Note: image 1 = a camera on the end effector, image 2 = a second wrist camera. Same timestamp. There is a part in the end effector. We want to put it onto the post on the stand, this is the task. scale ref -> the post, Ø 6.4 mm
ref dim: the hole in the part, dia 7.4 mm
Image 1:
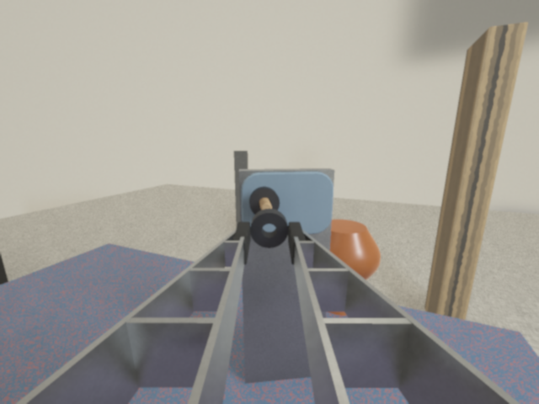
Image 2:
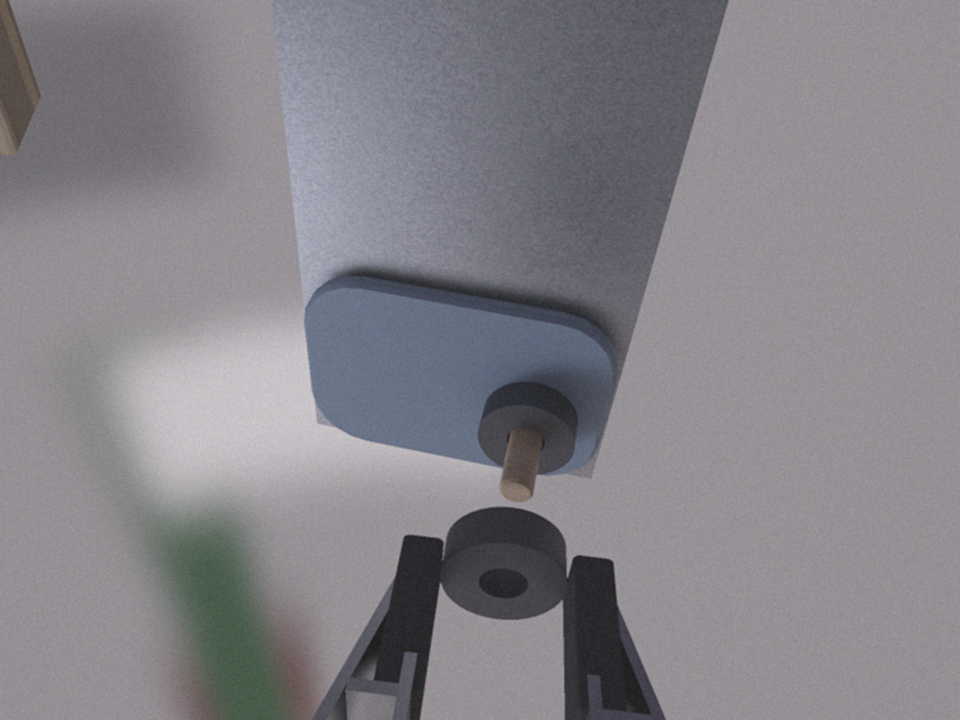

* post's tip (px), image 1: [266, 208]
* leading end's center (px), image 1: [269, 225]
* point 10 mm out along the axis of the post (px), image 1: [268, 213]
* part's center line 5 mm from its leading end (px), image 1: [269, 229]
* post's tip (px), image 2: [515, 492]
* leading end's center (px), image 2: [505, 545]
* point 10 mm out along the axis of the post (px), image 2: [506, 538]
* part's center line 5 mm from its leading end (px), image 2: [504, 572]
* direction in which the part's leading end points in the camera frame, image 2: [0.08, -0.60, 0.80]
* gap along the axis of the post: 14.9 mm
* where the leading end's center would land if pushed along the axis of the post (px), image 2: [519, 474]
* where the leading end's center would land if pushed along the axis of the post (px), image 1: [266, 217]
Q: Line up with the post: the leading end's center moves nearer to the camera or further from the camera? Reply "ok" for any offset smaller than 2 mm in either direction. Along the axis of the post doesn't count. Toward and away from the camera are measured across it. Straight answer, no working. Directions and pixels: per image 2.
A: further
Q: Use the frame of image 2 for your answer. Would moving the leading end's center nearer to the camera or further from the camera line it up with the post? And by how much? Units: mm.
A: 5.1 mm further
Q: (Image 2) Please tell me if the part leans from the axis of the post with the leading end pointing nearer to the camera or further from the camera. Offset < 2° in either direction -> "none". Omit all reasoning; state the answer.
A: further
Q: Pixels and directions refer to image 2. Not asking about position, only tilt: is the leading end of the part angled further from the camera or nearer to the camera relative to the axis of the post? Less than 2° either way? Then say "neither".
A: further
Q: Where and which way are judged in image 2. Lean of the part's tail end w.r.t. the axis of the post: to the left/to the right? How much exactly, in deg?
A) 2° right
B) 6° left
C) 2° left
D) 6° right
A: D
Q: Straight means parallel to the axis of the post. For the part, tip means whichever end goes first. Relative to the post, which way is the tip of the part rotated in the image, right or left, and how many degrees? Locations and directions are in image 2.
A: Left, 6 degrees
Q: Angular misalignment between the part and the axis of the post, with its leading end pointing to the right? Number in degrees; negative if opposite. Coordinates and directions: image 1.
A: 7
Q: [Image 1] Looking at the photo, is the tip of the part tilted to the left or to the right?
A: To the right.
